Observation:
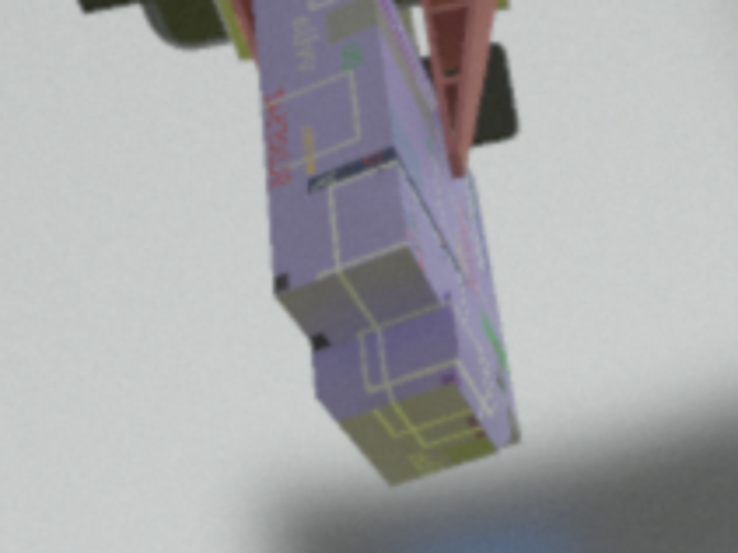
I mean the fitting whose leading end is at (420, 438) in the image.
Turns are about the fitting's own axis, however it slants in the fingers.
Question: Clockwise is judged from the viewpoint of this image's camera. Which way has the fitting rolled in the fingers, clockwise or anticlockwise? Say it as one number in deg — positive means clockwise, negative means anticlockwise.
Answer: -12
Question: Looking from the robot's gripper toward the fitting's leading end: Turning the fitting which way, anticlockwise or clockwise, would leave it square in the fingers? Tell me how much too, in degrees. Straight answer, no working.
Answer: anticlockwise, 12°
